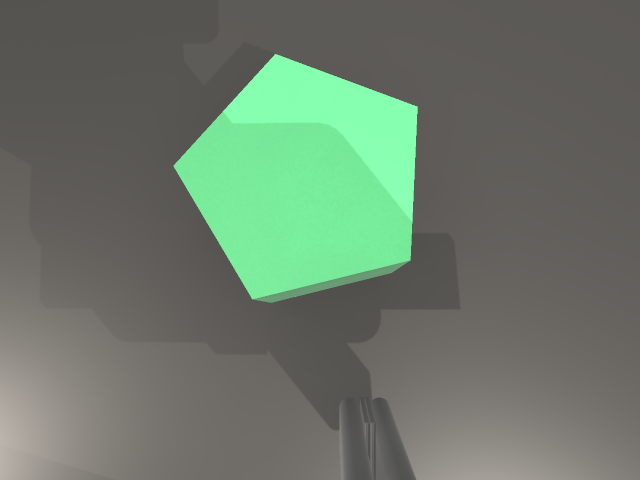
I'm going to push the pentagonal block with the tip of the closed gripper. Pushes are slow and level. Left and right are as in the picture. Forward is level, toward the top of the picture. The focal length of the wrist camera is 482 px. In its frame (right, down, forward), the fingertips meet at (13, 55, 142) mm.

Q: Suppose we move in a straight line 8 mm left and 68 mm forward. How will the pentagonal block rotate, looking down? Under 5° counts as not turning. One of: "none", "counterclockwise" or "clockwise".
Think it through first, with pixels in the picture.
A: The push goes from (364, 427) to (335, 202).
In the picture, it goes mostly up.
The center of mass is at (308, 193). Projected to the push's height, it's at (310, 200).
The push's line passes right of the center of mass.
Pushing up, right of the center of mass, turns it counterclockwise.
Answer: counterclockwise
